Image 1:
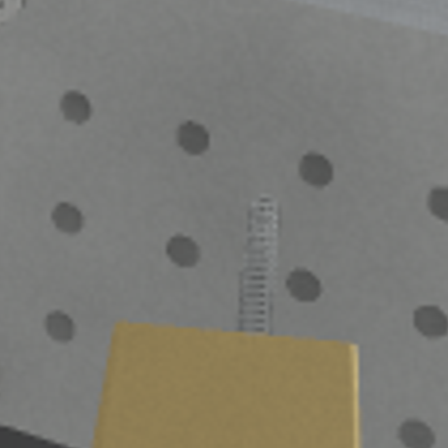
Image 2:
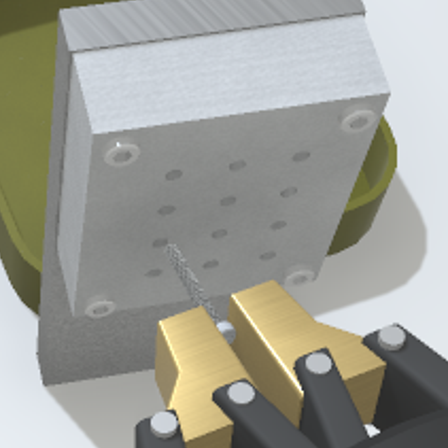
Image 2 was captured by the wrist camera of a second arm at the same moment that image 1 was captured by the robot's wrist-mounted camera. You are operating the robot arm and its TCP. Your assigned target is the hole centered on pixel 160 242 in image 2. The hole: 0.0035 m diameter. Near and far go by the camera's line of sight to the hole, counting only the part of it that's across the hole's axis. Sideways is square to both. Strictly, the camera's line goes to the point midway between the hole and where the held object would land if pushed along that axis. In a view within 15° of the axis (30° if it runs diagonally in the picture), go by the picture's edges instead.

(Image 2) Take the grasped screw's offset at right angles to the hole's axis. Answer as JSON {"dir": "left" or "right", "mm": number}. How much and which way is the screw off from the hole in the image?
{"dir": "right", "mm": 2}
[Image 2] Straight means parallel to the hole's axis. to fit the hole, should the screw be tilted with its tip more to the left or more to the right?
right
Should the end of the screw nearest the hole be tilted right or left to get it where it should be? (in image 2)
right
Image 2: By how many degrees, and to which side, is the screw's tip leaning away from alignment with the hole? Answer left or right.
12 degrees, left
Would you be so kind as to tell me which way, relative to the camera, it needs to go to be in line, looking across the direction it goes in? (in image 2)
Away from the camera
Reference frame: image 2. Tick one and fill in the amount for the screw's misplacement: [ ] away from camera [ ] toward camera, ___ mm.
Toward camera, 9 mm
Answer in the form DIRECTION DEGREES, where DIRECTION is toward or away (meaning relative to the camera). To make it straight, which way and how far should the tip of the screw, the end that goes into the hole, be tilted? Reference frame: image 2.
toward 8
